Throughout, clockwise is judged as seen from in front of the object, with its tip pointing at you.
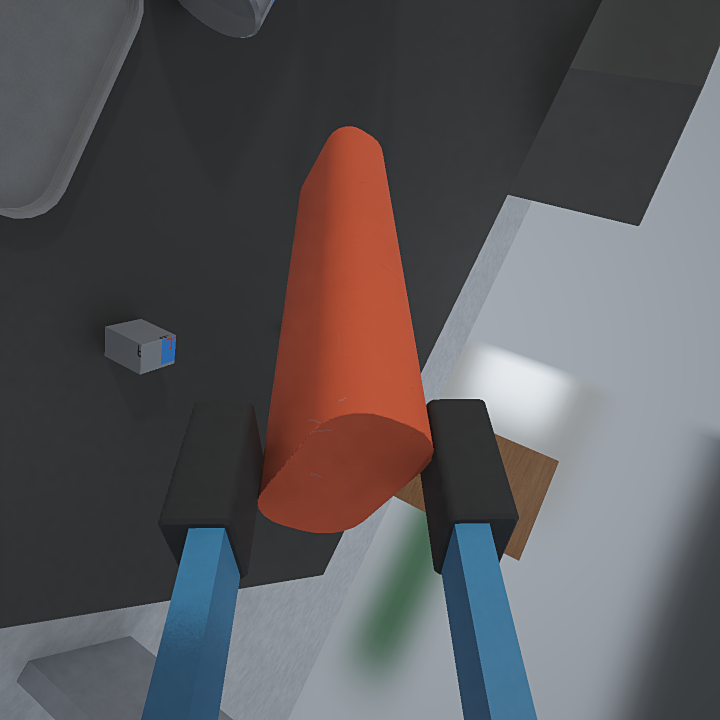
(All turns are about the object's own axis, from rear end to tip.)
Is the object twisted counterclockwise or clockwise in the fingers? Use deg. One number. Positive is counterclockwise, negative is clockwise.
30.4
